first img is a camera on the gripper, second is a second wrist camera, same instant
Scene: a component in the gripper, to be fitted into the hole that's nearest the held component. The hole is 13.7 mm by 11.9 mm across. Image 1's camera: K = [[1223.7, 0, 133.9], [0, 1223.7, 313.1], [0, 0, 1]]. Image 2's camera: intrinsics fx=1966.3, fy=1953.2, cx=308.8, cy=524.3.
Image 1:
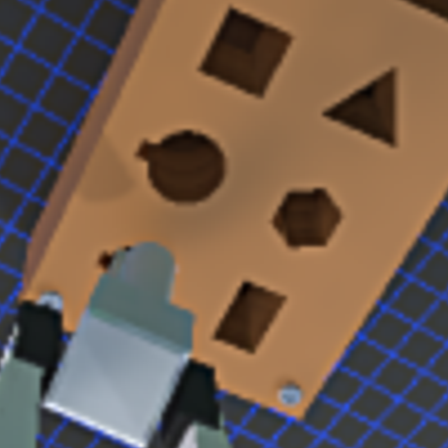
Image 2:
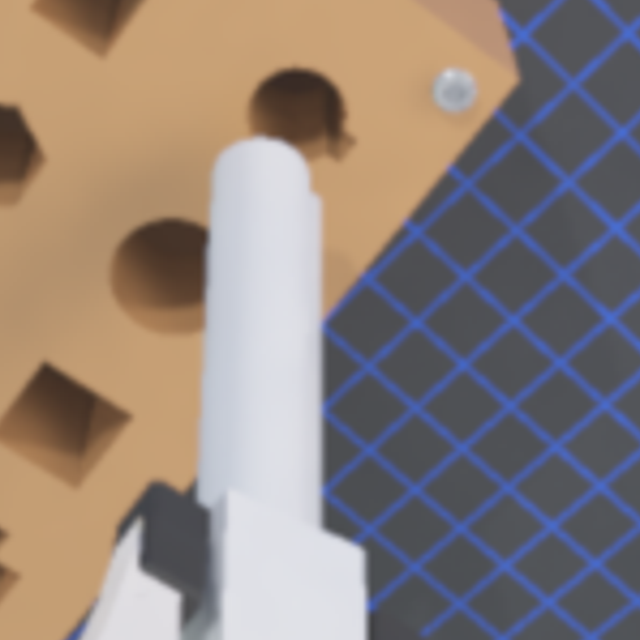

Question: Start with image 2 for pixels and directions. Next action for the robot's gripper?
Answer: Tilt the component's rear end 19° towards the camera, pivoting on its tip. Shift the component 4.0 mm right and 4.7 mm towards the camera. Then slide it straight in.

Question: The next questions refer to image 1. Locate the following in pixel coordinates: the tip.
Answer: (148, 268)

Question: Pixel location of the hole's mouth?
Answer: (132, 271)

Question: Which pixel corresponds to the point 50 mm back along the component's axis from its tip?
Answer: (132, 325)

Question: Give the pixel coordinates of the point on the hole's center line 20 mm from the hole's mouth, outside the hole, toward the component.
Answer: (132, 320)

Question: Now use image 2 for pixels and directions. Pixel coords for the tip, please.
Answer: (260, 177)

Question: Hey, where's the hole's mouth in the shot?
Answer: (297, 115)

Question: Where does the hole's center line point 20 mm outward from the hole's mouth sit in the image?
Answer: (296, 175)

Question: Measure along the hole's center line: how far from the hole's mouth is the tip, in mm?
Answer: 8.5 mm

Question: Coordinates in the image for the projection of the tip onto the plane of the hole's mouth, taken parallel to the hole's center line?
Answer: (262, 152)

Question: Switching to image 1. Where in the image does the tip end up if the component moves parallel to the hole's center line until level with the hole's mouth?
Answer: (148, 249)

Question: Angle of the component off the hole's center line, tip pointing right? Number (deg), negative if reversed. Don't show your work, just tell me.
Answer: 4

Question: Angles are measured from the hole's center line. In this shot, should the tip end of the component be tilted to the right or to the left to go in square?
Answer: It should be tilted to the left.

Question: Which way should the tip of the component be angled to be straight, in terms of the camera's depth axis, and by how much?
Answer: Toward the camera, 18°
